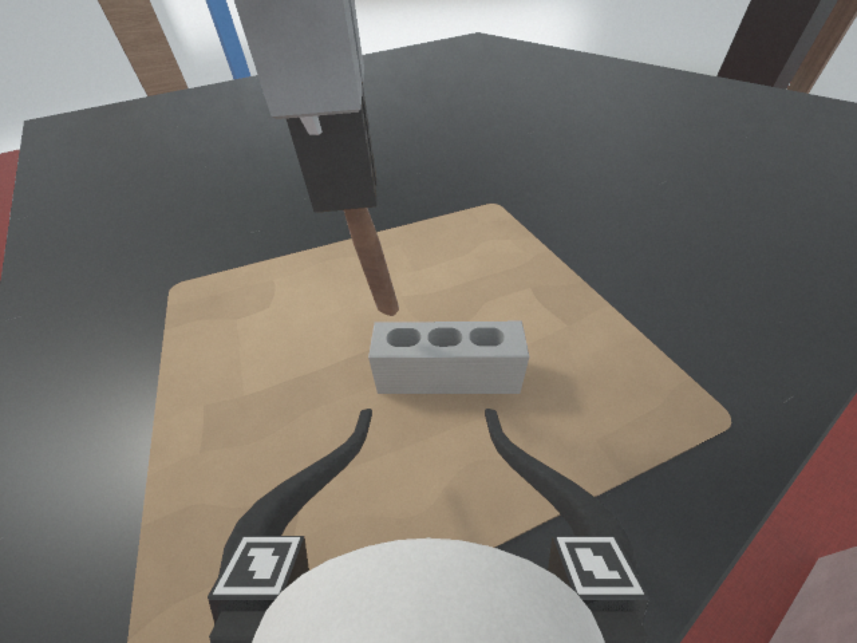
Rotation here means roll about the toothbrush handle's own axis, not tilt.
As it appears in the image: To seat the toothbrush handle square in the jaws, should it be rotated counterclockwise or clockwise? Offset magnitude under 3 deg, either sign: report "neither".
counterclockwise

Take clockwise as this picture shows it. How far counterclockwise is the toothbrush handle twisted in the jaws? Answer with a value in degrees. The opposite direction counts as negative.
-28

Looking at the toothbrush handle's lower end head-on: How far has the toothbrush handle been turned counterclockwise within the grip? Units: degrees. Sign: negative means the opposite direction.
28
